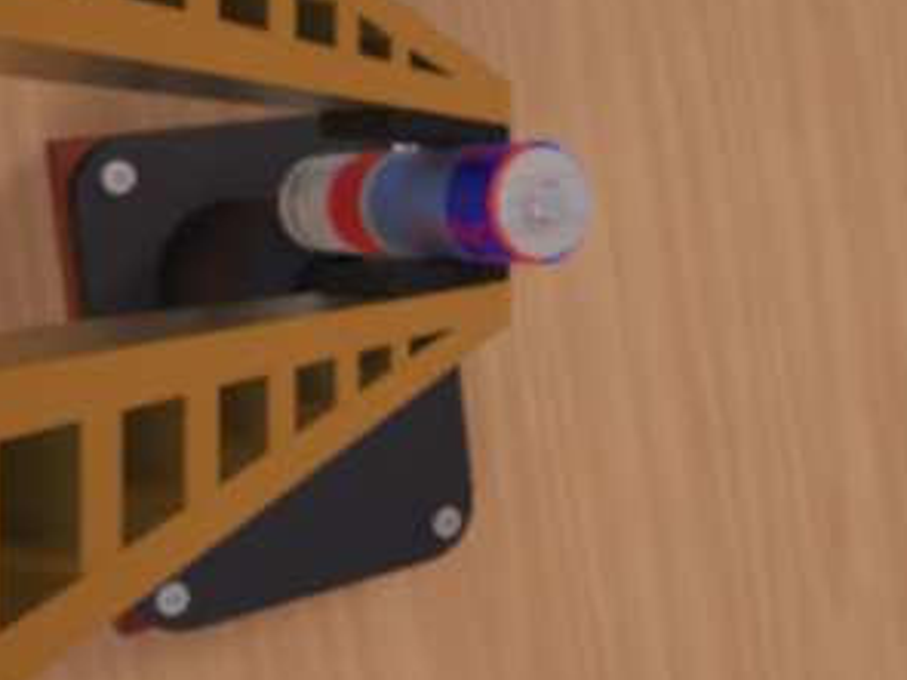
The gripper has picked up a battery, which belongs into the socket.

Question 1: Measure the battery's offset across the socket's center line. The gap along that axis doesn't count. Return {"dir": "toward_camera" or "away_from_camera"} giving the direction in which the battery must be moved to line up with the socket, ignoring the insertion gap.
{"dir": "away_from_camera"}

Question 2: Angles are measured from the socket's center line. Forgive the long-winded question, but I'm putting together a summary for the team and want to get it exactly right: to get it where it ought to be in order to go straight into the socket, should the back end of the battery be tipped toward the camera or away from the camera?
Toward

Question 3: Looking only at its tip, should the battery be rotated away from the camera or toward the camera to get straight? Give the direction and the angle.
Away from the camera, 4°

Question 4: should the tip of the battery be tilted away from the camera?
yes

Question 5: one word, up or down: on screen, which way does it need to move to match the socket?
down
